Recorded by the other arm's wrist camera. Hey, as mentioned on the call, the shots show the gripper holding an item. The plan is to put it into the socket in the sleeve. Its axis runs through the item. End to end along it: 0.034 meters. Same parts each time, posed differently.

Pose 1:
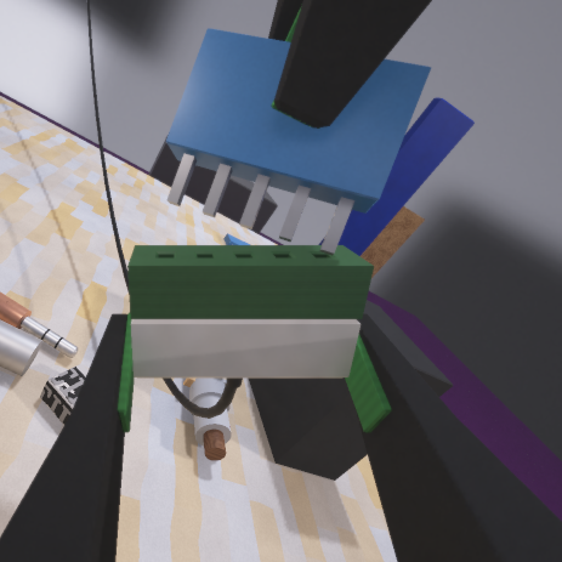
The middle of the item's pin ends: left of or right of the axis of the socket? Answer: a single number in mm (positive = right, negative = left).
0
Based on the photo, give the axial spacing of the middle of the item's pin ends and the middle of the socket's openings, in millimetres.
6

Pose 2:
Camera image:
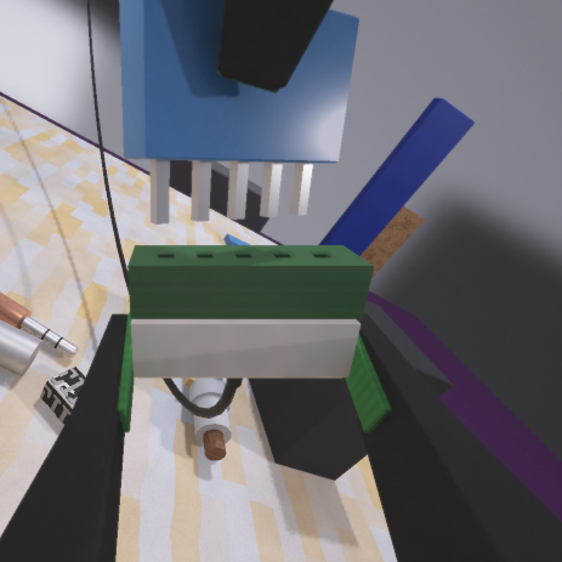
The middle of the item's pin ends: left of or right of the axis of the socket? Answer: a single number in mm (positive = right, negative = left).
-2
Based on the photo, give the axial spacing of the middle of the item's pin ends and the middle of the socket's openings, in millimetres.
8
